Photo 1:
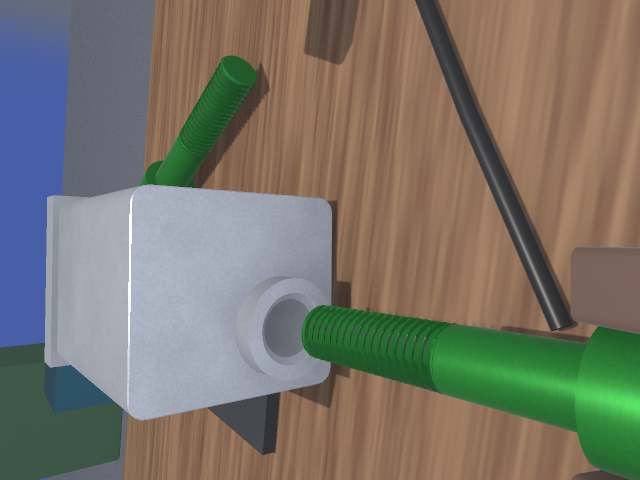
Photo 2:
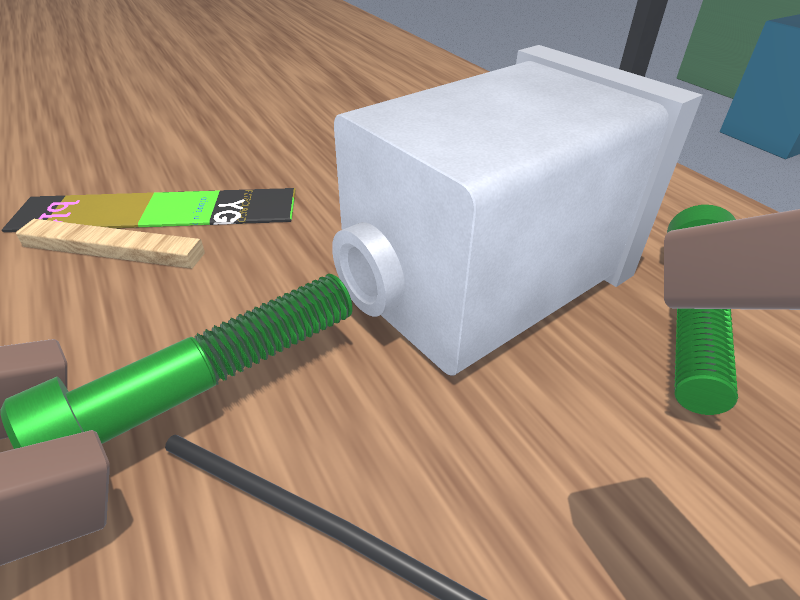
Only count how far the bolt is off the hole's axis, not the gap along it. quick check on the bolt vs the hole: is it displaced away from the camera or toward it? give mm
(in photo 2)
away from the camera, 4 mm
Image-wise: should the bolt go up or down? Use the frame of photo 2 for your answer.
Up
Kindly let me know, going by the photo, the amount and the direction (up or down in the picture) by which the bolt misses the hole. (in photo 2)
Down, 4 mm
